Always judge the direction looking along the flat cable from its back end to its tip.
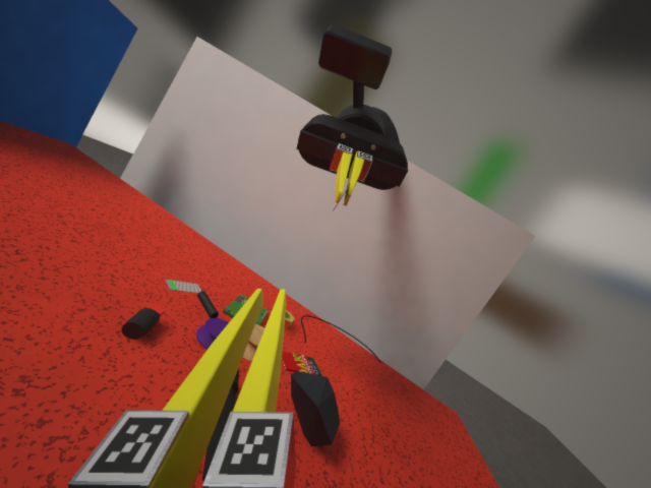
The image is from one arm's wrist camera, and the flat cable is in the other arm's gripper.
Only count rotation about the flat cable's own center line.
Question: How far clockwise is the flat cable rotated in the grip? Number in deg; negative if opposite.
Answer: -13
